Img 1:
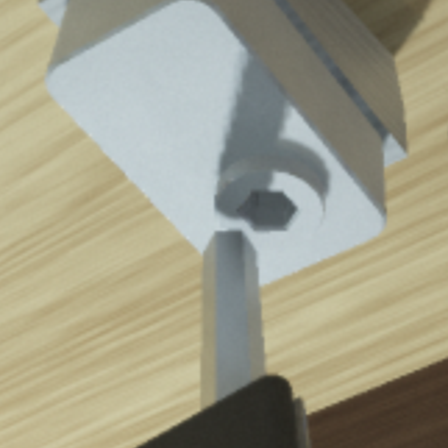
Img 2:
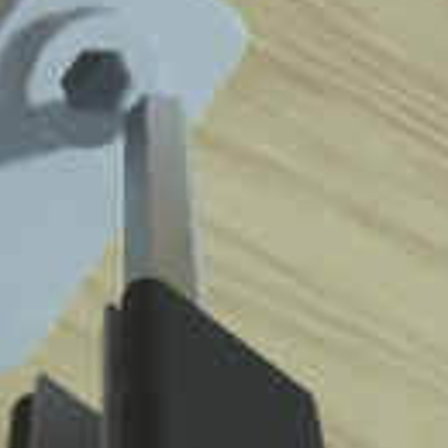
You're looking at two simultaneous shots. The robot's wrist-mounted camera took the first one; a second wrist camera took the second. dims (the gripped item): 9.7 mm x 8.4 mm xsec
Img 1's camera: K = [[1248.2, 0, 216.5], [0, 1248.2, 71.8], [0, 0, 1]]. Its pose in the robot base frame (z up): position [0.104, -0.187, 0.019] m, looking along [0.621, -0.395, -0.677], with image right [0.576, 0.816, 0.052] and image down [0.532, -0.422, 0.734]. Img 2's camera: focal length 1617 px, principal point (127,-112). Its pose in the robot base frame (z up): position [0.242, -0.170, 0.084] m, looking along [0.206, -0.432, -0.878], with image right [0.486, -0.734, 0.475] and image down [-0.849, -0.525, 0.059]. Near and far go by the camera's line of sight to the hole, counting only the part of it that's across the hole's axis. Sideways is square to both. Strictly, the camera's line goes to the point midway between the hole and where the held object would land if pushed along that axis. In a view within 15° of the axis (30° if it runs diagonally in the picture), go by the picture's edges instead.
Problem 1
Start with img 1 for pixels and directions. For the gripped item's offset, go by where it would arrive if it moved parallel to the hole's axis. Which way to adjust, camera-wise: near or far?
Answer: Near.
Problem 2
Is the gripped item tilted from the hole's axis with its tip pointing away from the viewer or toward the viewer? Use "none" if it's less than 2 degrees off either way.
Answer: away
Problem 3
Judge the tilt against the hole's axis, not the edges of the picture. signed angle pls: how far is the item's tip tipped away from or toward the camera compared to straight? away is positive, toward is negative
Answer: +21°
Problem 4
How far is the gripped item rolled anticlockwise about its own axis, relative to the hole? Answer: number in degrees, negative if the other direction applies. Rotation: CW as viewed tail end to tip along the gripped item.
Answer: -2
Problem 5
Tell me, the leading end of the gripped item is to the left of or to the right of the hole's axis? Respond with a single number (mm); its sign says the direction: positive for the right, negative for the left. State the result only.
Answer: -6.6
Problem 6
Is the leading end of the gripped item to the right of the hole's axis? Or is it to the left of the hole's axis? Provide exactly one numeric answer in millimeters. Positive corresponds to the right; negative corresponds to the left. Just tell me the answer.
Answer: -6.6
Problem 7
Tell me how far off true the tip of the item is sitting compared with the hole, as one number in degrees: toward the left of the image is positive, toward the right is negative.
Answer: 3°
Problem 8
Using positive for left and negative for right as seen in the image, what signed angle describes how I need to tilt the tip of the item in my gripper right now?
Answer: -3°
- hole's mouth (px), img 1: (269,211)
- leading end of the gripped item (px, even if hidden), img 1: (229,250)
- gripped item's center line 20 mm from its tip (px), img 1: (231,301)
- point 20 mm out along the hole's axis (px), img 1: (264,293)
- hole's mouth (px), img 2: (95,83)
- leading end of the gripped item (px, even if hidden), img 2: (157,120)
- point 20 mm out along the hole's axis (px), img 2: (148,137)
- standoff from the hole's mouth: 4.7 mm
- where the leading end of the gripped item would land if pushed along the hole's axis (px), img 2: (145,108)
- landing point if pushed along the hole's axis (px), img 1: (231,232)
